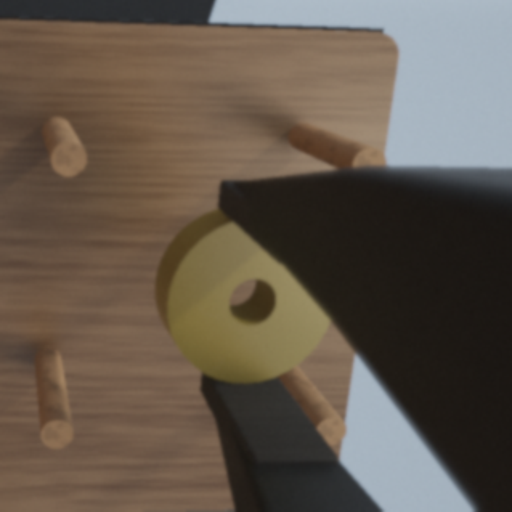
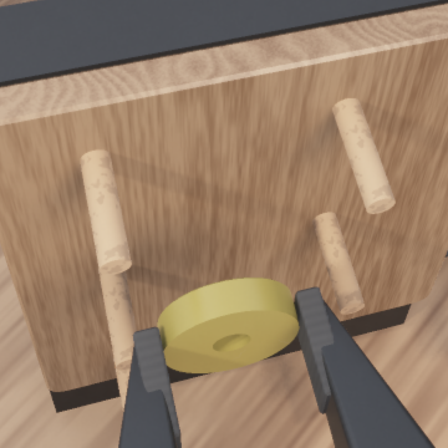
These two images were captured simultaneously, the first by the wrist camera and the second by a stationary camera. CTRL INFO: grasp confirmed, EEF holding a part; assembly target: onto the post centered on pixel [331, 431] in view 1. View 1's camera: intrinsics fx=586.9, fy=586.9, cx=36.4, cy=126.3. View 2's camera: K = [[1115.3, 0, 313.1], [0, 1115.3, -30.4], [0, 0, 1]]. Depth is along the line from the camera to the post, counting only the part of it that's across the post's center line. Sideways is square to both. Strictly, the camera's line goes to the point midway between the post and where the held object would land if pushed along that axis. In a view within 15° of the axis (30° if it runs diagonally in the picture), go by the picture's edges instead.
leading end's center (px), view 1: [233, 283]
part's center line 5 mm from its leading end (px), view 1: [246, 295]
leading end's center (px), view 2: [225, 309]
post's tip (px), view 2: [381, 206]
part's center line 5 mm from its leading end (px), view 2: [229, 332]
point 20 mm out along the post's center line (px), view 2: [412, 297]
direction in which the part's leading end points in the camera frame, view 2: [-0.24, -0.74, 0.63]
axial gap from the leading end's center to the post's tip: 4 mm
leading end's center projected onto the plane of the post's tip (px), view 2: [220, 291]
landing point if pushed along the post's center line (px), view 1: [225, 273]
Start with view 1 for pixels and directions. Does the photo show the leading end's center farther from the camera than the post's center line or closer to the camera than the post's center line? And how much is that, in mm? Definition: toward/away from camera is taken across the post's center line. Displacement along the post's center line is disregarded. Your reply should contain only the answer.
closer, 41 mm
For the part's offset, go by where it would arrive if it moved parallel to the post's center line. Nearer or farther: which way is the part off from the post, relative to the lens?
Nearer
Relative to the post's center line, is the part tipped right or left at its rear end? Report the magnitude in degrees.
right, 3.5°
